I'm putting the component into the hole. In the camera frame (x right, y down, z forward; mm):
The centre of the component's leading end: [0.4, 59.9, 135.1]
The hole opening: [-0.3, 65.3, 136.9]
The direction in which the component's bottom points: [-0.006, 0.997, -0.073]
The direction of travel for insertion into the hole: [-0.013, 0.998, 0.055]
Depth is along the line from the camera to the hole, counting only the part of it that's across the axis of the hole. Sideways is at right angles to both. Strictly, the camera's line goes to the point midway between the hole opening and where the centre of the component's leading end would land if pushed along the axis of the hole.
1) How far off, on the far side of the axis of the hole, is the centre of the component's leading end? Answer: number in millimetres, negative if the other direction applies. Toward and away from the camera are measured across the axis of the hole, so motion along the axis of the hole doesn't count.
-1.6
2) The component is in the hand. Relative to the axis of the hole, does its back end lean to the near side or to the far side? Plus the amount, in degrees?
Far side, 7°
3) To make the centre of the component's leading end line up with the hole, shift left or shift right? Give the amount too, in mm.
Left, 0.6 mm
